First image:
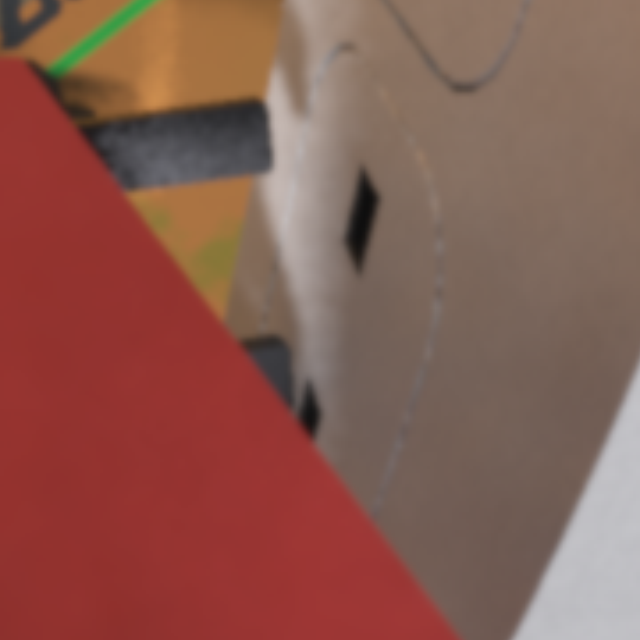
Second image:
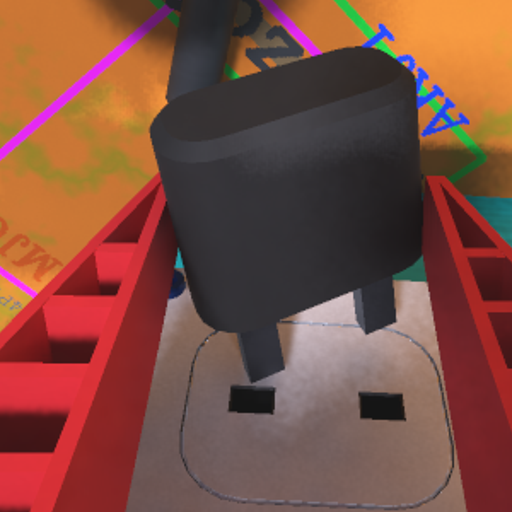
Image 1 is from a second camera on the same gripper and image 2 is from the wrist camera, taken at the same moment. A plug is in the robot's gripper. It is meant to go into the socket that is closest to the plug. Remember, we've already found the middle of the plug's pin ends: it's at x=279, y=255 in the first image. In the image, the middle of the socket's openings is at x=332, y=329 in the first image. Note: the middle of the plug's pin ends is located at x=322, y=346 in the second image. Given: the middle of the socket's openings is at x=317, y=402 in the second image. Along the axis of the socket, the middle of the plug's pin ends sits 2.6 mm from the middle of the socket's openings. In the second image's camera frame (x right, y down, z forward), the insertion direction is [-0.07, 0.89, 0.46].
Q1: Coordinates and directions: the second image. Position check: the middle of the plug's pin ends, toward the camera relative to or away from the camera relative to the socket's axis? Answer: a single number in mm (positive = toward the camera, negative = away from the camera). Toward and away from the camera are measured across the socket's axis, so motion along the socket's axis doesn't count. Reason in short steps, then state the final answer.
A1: The second image: tip at x=322, y=346, socket at x=317, y=402
The first image: tip at x=279, y=255, socket at x=332, y=329
Let g be the gap along the axis, d the offset away from the second image's camera, and s the offset to the right in the second image
s ≈ -0.3 mm
In the second image it looks 9.3 mm out along the axis: 0.62 g + 0.78 d = 9.3
In the first image it looks 4.8 mm out along the axis: 0.95 g + 0.23 d - 0.23 s = 4.8
Solving: g = 2.6 mm, d = 9.9 mm
Answer: -9.9
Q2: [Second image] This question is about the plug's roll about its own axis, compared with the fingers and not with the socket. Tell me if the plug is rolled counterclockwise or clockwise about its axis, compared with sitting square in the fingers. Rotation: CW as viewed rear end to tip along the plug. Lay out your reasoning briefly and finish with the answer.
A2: Across its tip, its midline runs from x=247, y=377 to x=391, y=316
Square in the fingers, that would run from x=244, y=352 to x=400, y=339
So it's rolled about 23° counterclockwise
Answer: Counterclockwise
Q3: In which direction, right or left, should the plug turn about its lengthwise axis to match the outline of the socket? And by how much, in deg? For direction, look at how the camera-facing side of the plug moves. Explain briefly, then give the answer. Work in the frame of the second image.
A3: Across its tip, its midline runs from x=247, y=377 to x=391, y=316
Matched to the socket, that would run from x=244, y=352 to x=400, y=339
So it's rolled about 23° right
Answer: Left, 23°
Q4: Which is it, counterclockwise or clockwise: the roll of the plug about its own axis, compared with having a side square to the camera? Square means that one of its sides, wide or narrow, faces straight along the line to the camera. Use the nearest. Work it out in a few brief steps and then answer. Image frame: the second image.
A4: Across its tip, its midline runs from x=247, y=377 to x=391, y=316
Square to the camera, that would run from x=243, y=358 to x=399, y=333
So it's rolled about 17° counterclockwise
Answer: Counterclockwise
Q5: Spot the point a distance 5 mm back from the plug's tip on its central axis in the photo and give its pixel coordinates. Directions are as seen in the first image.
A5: x=225, y=262
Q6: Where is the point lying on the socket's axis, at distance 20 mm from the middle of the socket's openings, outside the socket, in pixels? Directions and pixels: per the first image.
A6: x=98, y=328
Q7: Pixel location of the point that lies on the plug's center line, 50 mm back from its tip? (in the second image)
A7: x=285, y=105
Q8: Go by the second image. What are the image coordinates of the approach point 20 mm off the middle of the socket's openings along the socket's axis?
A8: x=327, y=316
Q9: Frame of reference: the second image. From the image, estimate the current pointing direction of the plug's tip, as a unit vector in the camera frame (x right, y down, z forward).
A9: [0.12, 0.88, 0.45]
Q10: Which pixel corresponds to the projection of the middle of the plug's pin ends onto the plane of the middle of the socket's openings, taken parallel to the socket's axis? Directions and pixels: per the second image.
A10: x=320, y=356
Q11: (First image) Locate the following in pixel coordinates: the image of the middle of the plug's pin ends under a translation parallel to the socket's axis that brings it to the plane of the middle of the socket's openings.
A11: x=307, y=255
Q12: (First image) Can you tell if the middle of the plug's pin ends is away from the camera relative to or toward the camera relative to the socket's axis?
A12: Away
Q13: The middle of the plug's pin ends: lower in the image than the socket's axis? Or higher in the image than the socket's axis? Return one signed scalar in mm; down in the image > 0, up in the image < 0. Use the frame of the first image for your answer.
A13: -6.4
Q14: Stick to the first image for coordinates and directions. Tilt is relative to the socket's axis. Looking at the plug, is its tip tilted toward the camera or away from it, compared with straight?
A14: toward
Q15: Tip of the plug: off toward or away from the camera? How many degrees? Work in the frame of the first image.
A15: Toward, 7°
